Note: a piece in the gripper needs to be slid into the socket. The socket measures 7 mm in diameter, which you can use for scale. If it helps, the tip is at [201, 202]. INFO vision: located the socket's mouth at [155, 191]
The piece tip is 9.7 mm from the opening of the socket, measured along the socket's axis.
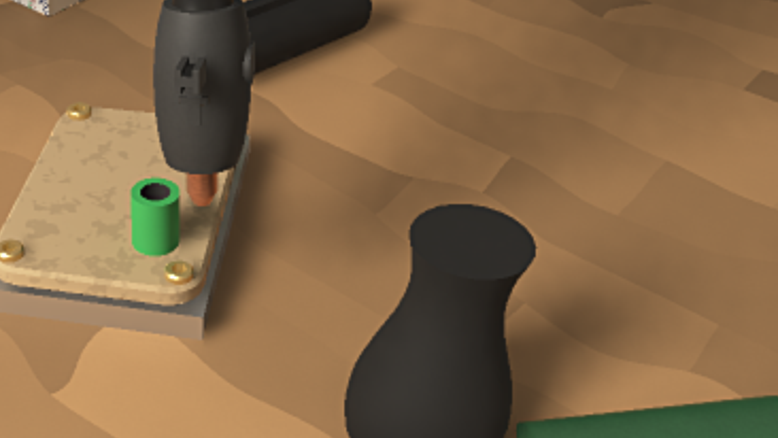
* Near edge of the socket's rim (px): [154, 200]
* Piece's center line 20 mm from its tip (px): [202, 108]
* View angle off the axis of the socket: 55°
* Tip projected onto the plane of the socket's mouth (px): [200, 239]
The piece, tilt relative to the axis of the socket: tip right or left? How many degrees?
1° right
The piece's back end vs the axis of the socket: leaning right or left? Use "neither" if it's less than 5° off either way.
neither
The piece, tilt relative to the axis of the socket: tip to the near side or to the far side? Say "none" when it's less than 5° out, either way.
Near side
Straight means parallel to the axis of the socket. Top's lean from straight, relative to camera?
10° away from the camera.
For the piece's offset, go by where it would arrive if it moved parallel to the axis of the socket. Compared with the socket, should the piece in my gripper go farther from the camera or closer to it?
It should go farther from the camera.
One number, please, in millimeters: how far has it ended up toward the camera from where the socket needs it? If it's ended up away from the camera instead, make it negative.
+17.5 mm
